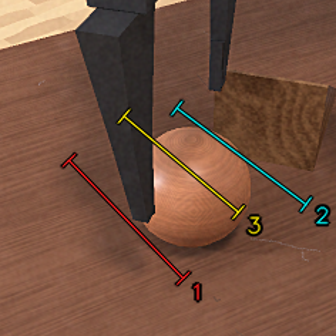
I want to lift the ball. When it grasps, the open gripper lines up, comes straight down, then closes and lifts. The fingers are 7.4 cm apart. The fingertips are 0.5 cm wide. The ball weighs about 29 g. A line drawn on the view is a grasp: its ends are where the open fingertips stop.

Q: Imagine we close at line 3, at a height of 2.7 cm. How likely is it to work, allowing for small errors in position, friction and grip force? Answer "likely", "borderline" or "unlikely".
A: likely
